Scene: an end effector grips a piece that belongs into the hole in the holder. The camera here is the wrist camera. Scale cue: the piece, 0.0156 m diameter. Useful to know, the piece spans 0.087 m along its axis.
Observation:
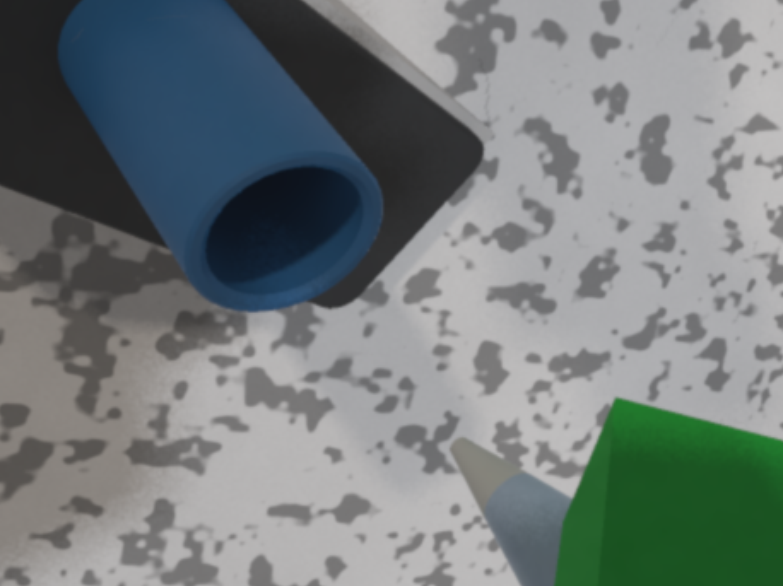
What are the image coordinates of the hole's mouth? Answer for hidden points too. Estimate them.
(291, 237)
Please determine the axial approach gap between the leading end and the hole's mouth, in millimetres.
36.1
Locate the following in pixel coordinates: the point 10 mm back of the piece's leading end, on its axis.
(533, 523)
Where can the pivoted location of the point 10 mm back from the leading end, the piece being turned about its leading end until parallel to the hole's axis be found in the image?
(529, 541)
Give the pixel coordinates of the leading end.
(458, 445)
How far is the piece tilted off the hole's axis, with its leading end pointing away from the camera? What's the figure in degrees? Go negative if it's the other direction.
10
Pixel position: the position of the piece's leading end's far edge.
(462, 450)
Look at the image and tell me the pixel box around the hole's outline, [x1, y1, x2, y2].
[208, 171, 366, 299]
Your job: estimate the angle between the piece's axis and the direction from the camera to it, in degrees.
51
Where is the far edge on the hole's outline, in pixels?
(323, 279)
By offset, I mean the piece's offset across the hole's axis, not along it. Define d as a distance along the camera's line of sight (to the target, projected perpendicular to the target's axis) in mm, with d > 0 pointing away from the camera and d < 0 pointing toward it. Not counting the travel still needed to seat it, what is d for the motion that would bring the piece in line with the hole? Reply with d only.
8.2
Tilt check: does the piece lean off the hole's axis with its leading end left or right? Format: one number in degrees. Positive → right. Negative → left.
-5
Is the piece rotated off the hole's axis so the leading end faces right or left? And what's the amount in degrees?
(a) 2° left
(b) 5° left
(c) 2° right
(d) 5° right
b
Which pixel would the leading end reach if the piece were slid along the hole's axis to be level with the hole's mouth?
(263, 183)
